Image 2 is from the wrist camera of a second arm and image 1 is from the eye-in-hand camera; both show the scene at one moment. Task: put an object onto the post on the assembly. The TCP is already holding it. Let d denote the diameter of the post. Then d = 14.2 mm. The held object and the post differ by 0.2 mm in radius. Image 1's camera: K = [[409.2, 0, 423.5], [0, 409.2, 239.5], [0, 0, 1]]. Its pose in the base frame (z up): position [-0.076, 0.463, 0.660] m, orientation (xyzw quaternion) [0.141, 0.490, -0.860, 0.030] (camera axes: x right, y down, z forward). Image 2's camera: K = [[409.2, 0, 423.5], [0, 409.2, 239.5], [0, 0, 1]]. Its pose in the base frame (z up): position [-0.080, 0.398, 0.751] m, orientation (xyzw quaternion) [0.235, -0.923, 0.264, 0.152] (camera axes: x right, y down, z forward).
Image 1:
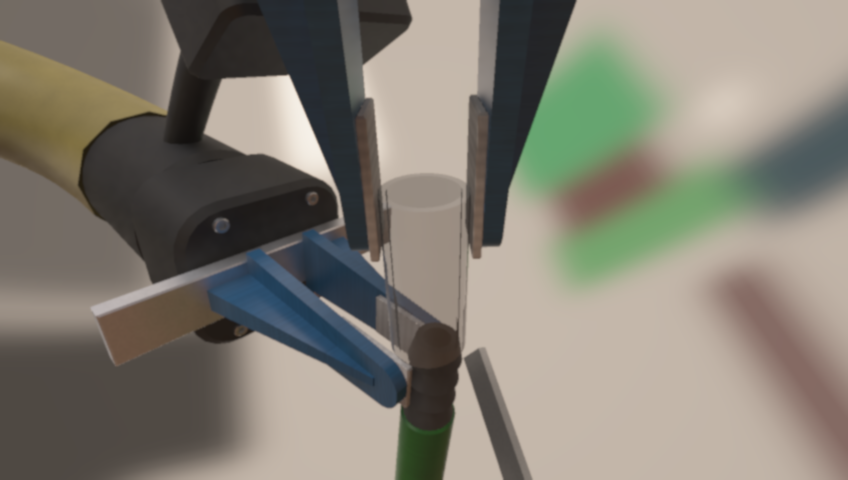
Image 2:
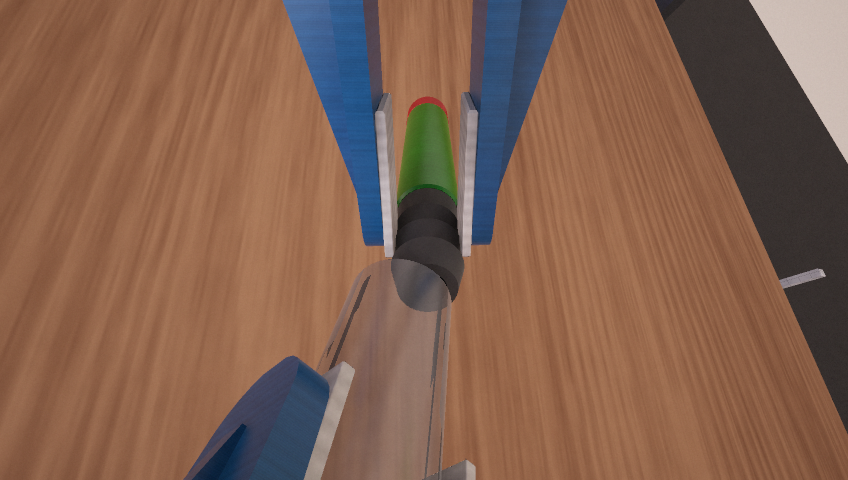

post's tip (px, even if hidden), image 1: [437, 337]
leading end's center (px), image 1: [428, 340]
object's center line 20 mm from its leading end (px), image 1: [426, 271]
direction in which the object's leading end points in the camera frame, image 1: [0.03, 0.86, 0.52]
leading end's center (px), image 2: [400, 301]
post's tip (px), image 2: [427, 288]
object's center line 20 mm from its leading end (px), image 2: [378, 393]
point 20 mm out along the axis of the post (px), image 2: [427, 381]
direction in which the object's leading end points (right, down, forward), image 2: [0.10, -0.48, 0.87]
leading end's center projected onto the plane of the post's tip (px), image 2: [401, 291]
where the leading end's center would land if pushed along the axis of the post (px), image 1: [427, 347]

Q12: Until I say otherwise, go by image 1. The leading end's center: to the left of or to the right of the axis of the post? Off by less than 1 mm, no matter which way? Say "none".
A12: left

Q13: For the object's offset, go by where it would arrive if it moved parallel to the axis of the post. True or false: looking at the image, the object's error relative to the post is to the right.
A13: False

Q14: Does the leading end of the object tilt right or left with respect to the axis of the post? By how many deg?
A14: 6 degrees right

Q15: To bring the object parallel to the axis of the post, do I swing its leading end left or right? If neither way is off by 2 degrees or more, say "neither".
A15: left

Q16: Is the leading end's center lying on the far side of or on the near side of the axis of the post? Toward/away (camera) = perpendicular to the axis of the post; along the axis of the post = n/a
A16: near side

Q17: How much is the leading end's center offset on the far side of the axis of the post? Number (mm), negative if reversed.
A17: -4.2

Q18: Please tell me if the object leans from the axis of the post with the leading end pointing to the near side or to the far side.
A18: far side

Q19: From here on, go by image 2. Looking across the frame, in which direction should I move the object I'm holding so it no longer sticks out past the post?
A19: To the right.

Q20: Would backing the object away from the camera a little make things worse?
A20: Yes

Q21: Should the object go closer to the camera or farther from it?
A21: Closer

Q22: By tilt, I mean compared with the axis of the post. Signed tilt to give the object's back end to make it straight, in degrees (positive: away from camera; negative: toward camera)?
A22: +4°

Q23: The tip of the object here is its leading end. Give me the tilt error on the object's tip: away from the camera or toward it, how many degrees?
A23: Away from the camera, 4°
